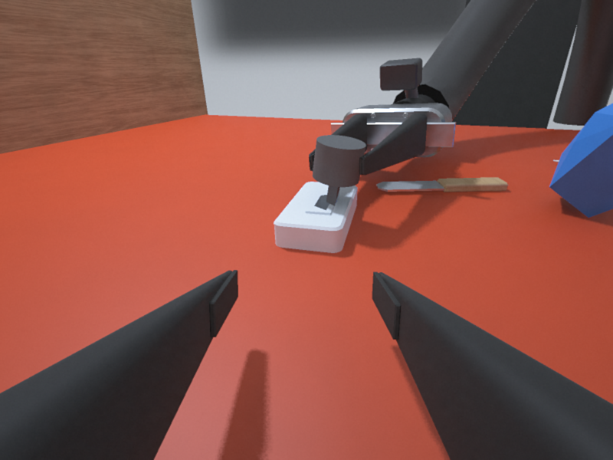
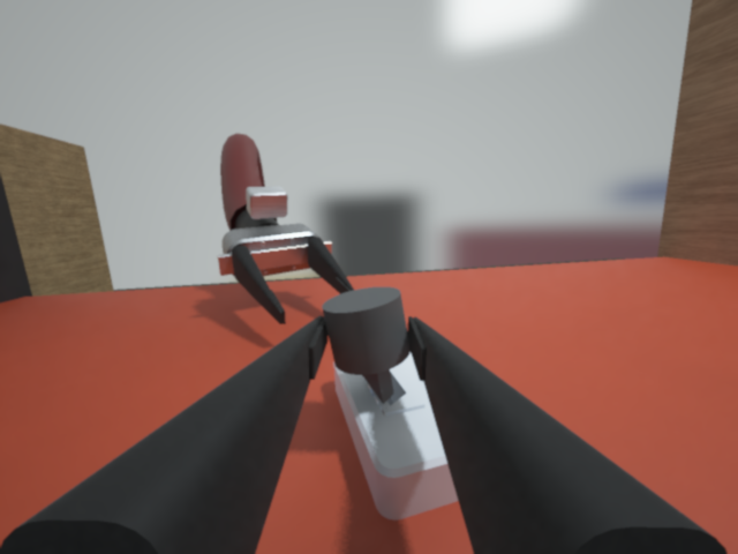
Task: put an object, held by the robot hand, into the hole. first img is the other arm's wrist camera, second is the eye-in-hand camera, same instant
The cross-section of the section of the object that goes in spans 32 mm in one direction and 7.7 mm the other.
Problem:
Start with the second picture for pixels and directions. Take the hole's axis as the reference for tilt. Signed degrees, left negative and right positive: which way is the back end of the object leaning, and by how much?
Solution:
-8°

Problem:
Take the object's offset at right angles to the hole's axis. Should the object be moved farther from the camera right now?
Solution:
Yes

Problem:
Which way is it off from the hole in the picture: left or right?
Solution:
Left

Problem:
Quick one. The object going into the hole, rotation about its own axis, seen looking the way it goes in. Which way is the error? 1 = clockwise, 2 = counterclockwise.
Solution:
2
